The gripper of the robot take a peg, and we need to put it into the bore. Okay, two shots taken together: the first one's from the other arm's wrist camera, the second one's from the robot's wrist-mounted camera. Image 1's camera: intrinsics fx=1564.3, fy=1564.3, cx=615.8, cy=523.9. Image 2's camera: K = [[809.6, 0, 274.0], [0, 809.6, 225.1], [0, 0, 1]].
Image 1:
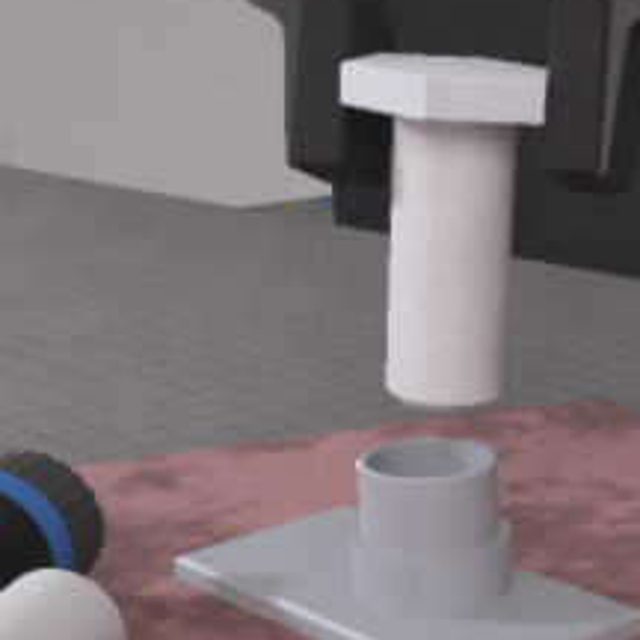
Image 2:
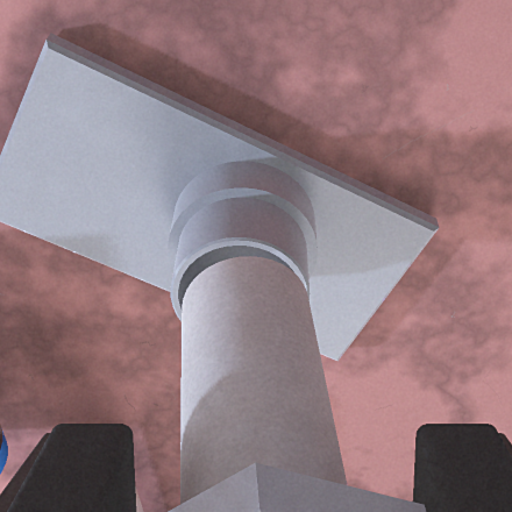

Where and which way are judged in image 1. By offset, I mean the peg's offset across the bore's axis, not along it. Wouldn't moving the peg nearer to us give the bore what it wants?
Yes

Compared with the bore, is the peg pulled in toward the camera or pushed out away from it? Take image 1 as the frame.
Pushed out

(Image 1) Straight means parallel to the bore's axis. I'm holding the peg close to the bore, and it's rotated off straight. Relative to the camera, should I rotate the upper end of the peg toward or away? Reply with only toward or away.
away

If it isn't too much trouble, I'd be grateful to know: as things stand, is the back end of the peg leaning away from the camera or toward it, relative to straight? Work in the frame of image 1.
Toward

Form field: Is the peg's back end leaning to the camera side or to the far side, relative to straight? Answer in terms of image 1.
The back end leans 2° to the camera side.

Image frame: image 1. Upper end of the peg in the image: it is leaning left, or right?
right

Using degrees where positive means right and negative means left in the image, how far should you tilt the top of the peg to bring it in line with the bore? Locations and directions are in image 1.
-5°

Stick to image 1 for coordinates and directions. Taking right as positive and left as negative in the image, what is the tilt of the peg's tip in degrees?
-5°

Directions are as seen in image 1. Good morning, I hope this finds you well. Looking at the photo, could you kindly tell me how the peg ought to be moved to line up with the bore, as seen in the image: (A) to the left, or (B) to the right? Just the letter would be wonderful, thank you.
A

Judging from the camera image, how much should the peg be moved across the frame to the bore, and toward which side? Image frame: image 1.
3.5 mm toward the left

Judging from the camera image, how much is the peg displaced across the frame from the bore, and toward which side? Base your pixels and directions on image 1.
3.5 mm toward the right
